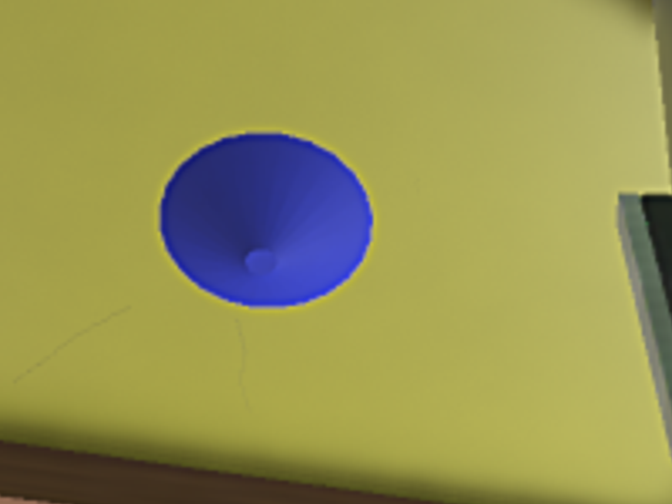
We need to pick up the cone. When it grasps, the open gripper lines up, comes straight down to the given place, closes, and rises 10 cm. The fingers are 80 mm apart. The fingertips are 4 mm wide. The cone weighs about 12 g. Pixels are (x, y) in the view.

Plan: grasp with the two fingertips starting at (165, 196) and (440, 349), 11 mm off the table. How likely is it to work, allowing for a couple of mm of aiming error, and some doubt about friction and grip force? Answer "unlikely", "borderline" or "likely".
unlikely
